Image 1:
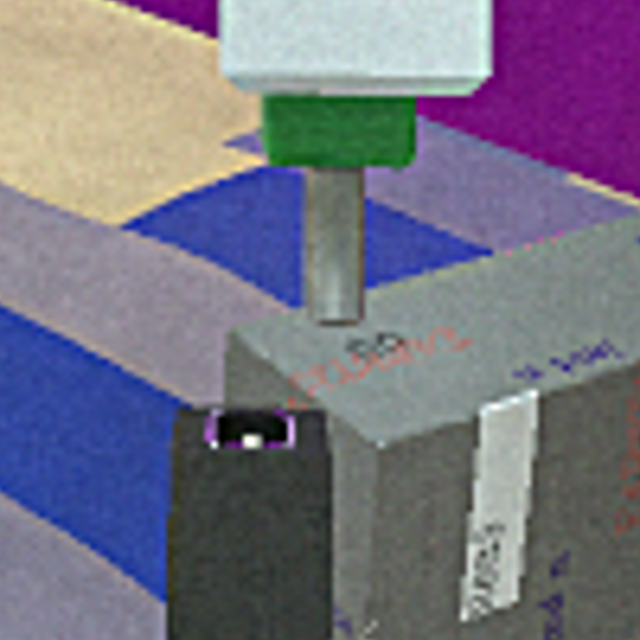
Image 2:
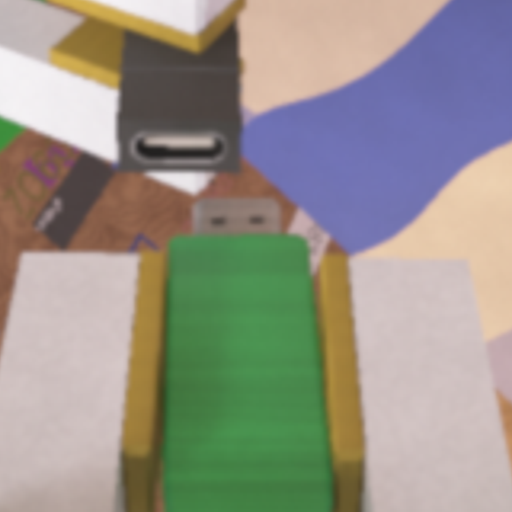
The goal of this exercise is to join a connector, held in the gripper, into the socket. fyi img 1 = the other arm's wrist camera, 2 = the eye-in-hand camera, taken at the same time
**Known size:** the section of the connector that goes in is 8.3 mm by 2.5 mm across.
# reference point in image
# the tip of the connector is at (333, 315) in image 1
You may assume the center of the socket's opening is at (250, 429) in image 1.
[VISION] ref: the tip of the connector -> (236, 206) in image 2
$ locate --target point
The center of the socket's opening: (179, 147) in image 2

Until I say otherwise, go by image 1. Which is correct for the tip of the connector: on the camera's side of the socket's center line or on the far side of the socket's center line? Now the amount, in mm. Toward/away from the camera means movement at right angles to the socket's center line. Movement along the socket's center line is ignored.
5.7 mm to the far side
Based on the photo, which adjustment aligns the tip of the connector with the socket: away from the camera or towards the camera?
Towards
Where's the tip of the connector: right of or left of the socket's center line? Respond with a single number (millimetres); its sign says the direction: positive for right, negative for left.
+3.6
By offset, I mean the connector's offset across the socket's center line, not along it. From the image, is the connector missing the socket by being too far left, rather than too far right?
No
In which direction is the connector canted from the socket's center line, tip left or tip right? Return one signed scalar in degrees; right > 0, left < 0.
0
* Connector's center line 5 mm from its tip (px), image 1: (334, 204)
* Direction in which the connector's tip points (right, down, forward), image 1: [-0.01, 1.00, -0.06]
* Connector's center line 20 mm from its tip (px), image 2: (242, 373)
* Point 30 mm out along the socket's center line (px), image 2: (171, 399)
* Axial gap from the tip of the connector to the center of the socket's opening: 4.3 mm
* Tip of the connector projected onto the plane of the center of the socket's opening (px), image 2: (235, 176)
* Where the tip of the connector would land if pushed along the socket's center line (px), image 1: (333, 410)
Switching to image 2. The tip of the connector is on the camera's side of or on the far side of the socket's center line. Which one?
Far side
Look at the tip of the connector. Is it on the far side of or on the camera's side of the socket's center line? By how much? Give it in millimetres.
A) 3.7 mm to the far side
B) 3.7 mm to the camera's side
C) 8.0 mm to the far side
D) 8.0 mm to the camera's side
A
